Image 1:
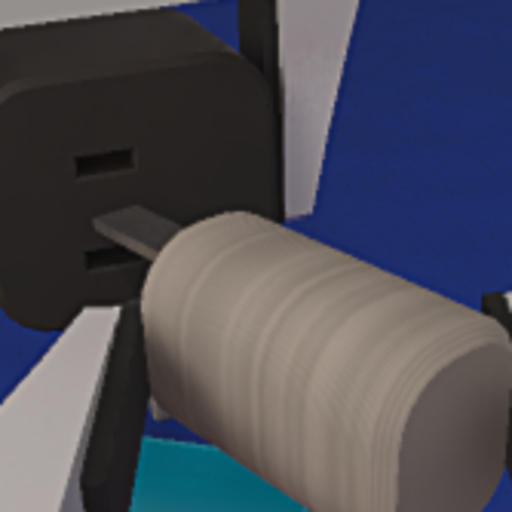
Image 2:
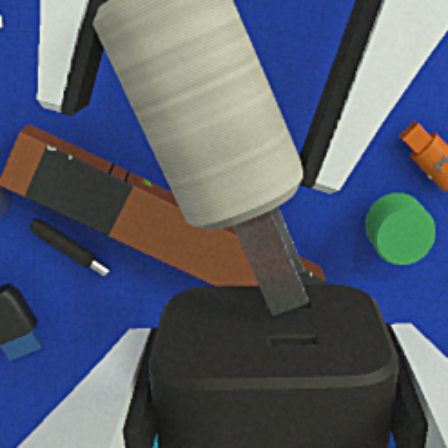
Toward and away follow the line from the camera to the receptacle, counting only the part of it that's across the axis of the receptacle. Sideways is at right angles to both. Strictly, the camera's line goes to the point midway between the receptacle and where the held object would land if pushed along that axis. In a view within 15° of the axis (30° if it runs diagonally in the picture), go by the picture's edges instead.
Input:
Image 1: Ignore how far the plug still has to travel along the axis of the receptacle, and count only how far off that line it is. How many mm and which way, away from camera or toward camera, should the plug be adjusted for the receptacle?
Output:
6 mm toward the camera.
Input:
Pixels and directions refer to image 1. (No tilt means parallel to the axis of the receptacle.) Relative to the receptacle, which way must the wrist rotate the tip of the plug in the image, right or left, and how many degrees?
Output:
Right, 20 degrees
